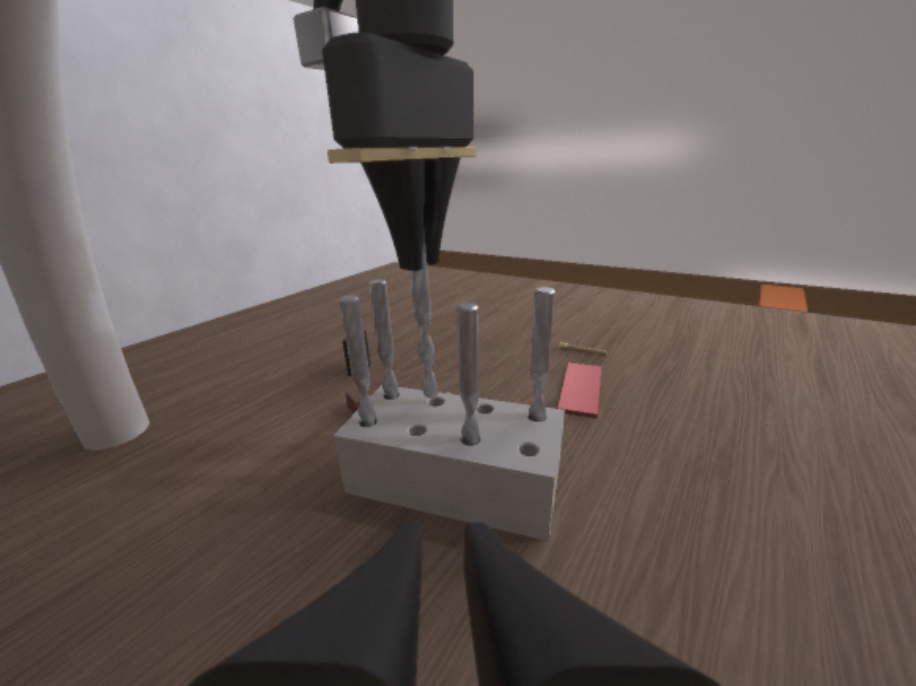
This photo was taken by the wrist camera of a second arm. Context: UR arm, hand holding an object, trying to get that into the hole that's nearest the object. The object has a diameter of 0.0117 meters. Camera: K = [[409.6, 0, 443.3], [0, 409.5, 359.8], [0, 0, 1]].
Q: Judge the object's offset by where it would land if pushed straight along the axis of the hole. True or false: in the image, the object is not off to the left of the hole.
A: False
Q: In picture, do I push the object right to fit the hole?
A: Yes
